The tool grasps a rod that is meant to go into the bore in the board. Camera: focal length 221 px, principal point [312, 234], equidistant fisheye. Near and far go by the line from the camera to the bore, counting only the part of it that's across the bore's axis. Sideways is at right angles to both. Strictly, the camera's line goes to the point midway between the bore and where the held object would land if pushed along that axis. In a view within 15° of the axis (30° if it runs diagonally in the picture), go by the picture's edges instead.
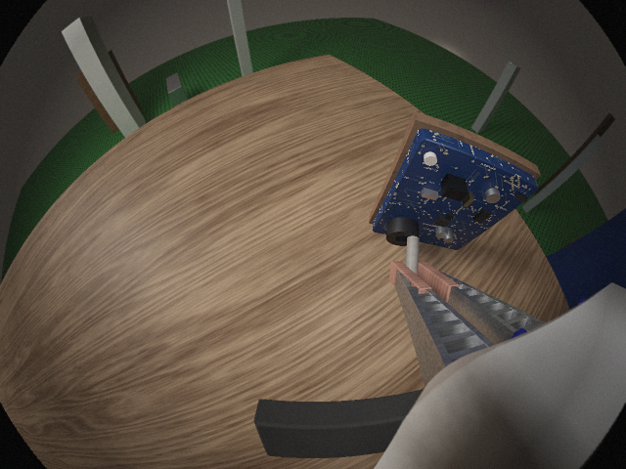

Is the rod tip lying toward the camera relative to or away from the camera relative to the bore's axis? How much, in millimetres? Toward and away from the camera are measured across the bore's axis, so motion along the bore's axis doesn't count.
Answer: Toward, 1.7 mm
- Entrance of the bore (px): [402, 239]
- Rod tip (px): [413, 238]
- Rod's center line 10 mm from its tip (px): [412, 254]
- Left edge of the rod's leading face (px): [406, 238]
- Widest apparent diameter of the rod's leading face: 12 px
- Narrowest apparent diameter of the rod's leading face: 5 px
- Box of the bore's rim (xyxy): [395, 236, 409, 242]
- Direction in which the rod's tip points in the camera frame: [0.22, -0.89, 0.39]
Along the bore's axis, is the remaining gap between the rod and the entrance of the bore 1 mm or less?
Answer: Yes
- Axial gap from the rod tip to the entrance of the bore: 0.1 mm
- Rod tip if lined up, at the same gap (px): [402, 239]
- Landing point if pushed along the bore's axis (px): [413, 238]
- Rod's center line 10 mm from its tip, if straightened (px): [412, 254]
